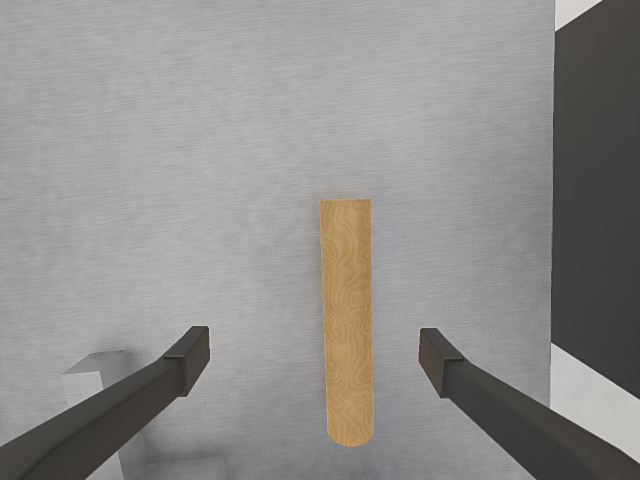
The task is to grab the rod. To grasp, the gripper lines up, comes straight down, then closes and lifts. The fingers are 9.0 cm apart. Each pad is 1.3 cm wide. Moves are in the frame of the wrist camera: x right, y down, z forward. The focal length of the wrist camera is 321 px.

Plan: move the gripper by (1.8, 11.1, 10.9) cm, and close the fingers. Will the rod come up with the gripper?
No
